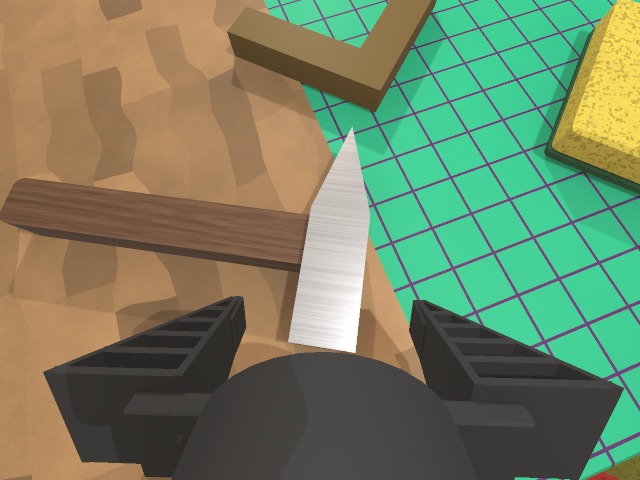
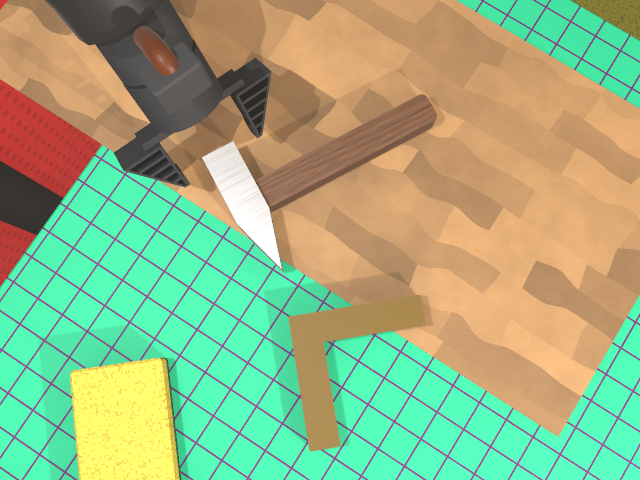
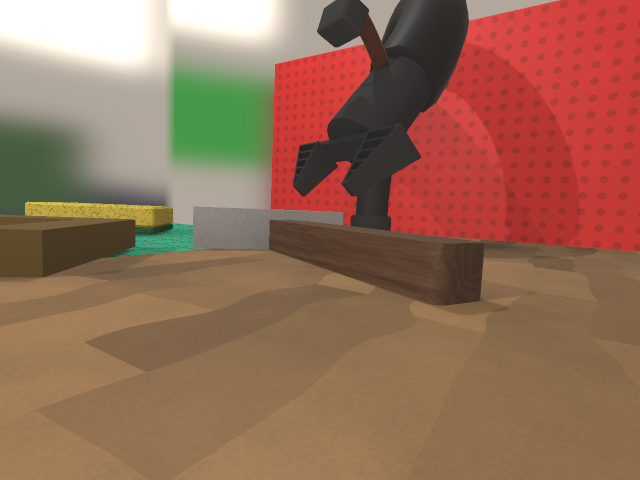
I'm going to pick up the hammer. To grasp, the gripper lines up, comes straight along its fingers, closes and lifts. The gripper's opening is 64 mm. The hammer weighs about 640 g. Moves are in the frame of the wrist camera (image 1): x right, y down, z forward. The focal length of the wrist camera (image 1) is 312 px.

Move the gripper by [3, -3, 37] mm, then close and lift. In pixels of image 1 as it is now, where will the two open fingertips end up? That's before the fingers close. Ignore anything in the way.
[269, 289] and [395, 291]

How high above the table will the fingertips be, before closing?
11 mm

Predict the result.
It's held firmly, and lifts cleanly.

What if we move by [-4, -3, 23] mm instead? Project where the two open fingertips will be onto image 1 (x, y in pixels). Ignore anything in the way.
[248, 294] and [387, 297]

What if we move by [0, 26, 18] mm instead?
[254, 361] and [398, 365]

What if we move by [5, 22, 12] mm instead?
[263, 356] and [414, 360]

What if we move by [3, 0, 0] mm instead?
[253, 311] and [418, 314]

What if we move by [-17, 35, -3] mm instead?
[199, 406] and [368, 411]

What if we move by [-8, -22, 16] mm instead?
[235, 254] and [381, 256]

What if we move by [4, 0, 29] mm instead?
[267, 298] and [400, 300]
